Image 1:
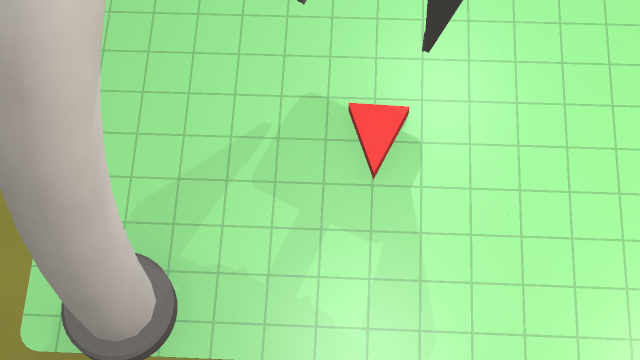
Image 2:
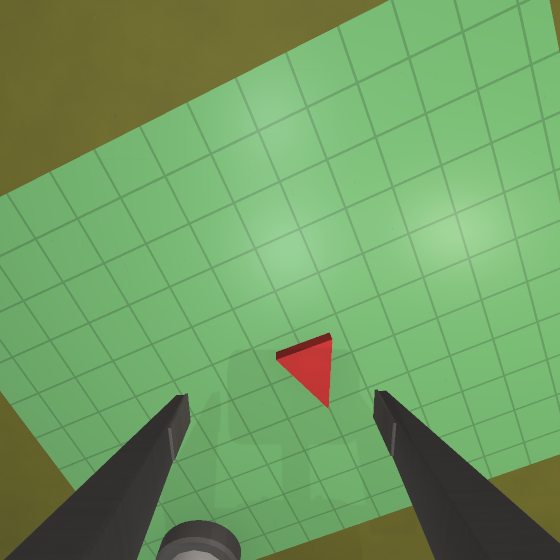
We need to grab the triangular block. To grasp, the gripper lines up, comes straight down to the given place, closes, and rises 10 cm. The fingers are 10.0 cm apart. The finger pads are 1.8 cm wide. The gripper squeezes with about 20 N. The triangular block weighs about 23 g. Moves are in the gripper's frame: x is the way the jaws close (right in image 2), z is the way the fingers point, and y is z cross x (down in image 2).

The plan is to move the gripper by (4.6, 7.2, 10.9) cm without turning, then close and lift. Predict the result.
It's held firmly, and lifts cleanly.

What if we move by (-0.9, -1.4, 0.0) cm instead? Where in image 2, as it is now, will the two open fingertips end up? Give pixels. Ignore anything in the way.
(169, 384) and (357, 380)

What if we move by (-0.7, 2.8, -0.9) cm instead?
(176, 463) and (362, 459)
